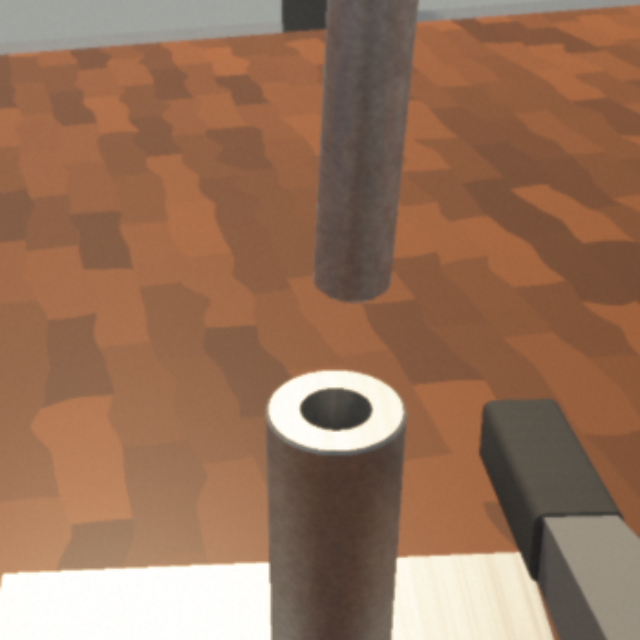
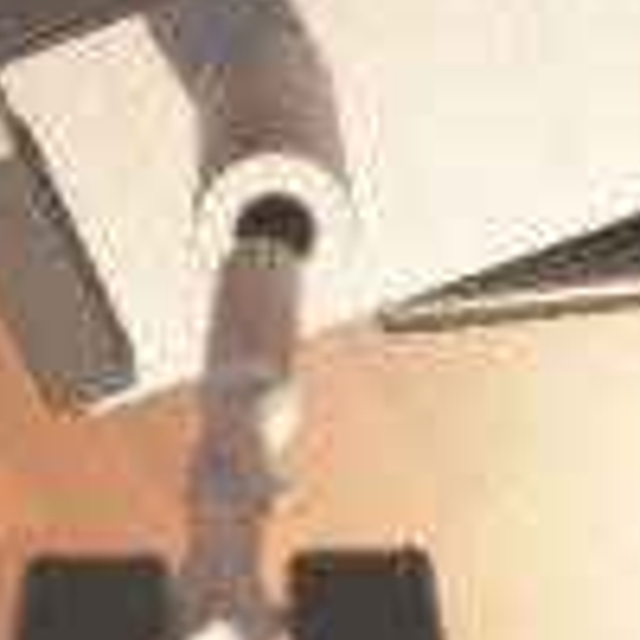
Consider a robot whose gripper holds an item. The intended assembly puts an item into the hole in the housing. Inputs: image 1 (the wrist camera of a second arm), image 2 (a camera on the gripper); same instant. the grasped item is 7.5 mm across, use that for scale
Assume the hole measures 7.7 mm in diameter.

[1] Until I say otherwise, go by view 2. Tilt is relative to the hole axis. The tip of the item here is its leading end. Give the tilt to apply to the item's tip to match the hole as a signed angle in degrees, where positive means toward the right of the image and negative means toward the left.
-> -2°
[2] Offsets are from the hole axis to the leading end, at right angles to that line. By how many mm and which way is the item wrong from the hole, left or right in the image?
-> 1.5 mm left
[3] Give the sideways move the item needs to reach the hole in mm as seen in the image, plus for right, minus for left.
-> +1.5 mm
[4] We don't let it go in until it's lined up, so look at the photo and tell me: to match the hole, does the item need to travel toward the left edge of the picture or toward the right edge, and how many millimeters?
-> Toward the right edge, 1.5 mm
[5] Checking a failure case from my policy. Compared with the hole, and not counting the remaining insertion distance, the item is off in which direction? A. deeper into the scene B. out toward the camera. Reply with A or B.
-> B
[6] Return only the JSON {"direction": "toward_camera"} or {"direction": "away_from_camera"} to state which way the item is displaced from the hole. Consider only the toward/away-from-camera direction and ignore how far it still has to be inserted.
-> {"direction": "toward_camera"}
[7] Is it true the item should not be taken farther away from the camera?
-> No
